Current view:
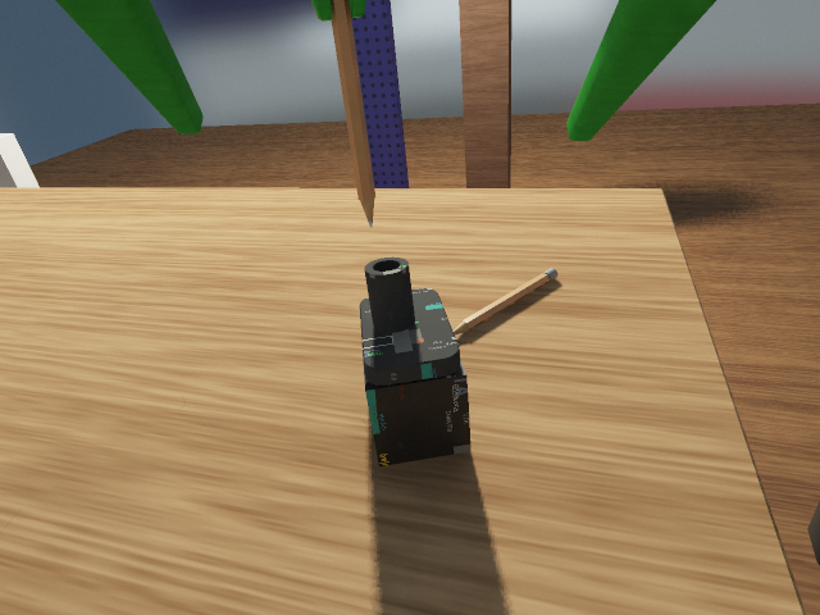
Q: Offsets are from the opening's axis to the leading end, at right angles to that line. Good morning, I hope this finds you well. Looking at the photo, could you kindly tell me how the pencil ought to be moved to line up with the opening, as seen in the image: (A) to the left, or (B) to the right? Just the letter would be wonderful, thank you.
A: B

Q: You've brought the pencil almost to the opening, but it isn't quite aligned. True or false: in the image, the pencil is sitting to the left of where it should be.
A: True

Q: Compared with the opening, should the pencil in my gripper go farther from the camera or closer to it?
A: It should go closer to the camera.

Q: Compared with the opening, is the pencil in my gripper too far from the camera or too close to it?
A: It's too far from the camera.

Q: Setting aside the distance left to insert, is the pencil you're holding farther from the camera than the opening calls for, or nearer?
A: Farther
